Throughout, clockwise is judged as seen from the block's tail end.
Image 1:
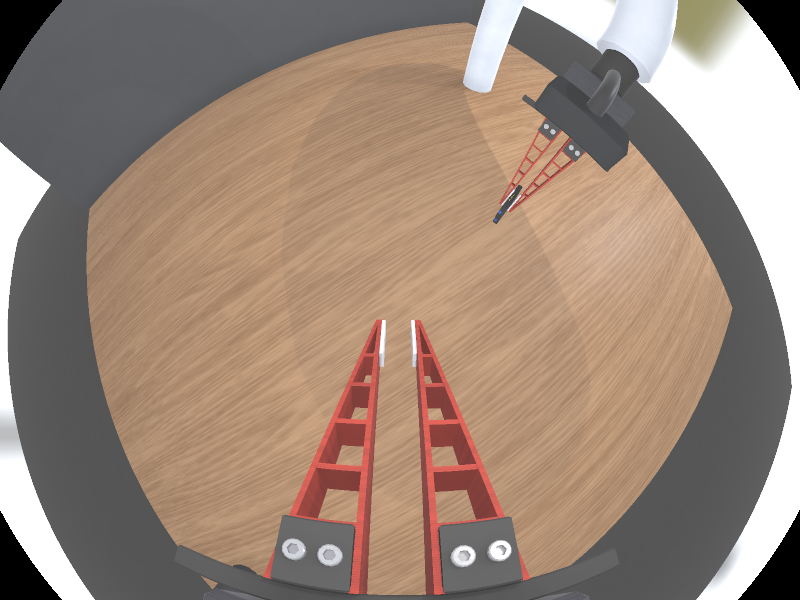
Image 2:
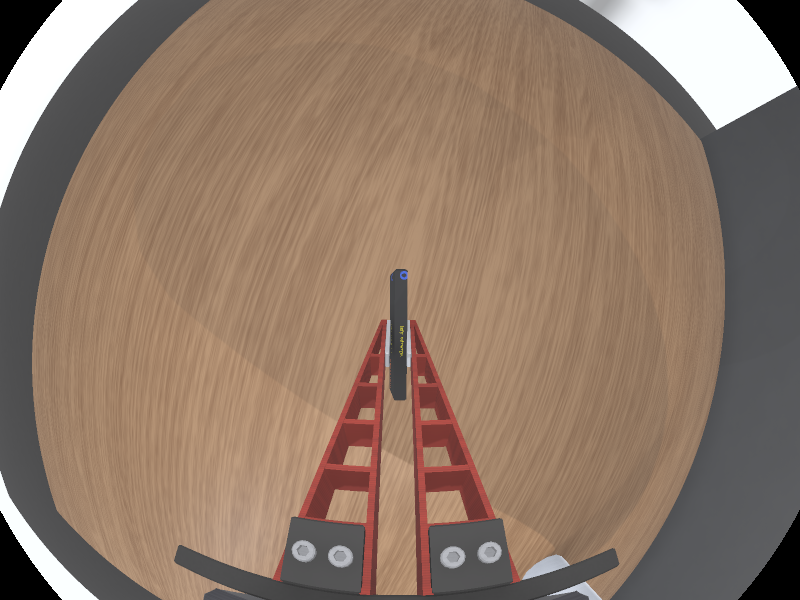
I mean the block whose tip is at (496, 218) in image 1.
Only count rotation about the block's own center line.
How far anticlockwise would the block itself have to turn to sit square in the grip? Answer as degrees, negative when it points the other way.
+8
